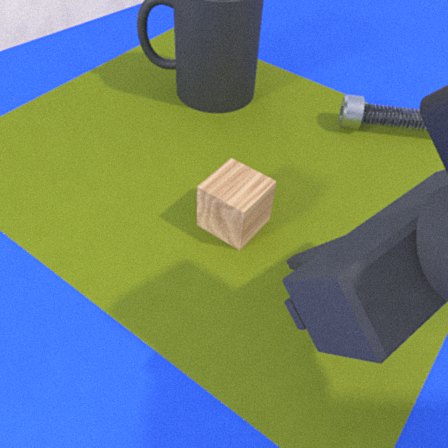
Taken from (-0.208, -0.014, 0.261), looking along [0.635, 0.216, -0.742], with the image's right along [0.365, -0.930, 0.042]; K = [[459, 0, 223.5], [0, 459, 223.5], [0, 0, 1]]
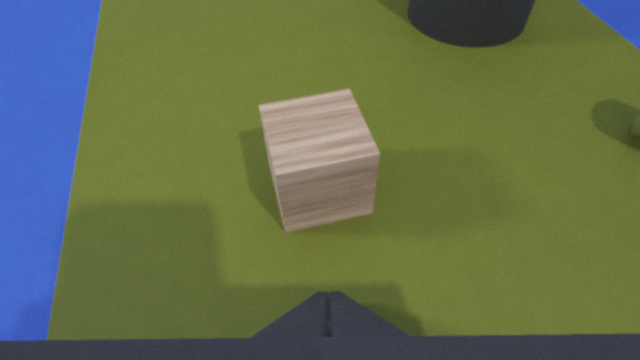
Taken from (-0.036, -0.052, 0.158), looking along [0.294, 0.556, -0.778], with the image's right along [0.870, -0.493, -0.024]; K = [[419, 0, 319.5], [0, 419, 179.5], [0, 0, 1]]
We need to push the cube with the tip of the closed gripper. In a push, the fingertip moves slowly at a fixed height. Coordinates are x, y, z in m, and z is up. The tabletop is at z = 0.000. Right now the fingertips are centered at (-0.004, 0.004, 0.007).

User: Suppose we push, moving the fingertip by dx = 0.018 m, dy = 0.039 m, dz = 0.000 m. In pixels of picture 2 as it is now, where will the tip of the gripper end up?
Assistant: (319, 206)

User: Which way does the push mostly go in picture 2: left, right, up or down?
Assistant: up

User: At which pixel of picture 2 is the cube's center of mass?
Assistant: (317, 161)

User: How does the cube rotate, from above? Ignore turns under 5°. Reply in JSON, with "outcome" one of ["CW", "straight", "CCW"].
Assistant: {"outcome": "straight"}

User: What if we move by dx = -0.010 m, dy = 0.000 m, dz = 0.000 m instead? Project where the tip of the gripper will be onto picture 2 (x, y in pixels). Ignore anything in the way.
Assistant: (306, 312)

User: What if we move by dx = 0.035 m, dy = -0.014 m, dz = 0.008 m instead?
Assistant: (428, 276)
